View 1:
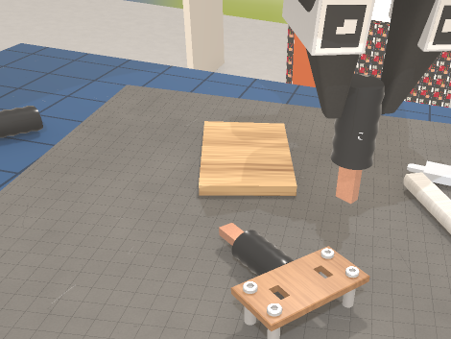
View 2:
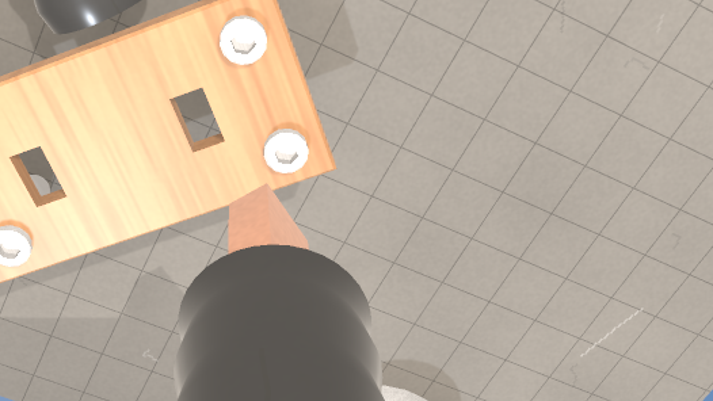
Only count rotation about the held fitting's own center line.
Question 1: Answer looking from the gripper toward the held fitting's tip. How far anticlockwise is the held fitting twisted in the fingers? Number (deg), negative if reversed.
+28
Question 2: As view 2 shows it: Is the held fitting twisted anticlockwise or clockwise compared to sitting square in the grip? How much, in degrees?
28° anticlockwise
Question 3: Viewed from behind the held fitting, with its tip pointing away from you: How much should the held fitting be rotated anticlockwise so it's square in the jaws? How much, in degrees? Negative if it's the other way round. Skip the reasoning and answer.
-28
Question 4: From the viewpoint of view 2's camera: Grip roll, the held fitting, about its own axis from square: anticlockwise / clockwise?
anticlockwise
